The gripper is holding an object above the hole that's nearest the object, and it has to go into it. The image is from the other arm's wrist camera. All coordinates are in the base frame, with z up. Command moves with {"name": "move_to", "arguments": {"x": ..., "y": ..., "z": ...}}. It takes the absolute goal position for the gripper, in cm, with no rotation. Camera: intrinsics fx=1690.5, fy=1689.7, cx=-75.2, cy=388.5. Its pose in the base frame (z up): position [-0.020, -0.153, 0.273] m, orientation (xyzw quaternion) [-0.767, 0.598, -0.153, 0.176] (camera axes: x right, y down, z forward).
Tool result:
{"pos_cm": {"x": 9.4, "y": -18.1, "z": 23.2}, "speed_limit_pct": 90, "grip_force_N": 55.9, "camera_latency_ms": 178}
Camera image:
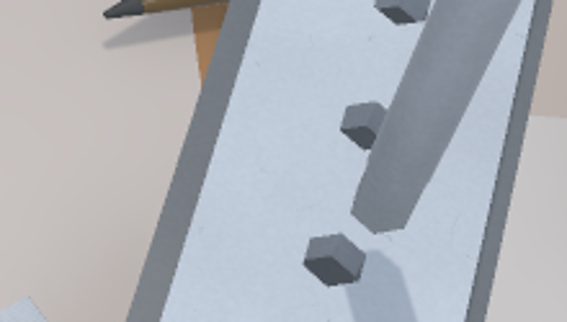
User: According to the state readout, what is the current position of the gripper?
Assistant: {"x": 9.4, "y": -18.1, "z": 23.2}
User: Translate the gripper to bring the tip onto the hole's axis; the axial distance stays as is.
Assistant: {"name": "move_to", "arguments": {"x": 9.1, "y": -17.8, "z": 23.2}}
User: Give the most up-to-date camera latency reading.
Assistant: 178 ms
